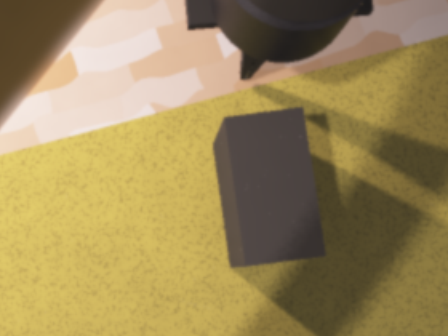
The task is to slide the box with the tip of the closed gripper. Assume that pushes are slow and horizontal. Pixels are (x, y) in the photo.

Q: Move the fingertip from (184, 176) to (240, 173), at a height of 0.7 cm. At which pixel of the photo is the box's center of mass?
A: (263, 194)

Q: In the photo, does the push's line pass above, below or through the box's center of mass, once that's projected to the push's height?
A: Above it

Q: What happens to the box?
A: It slides, and turns clockwise by about 25° (seen from above).
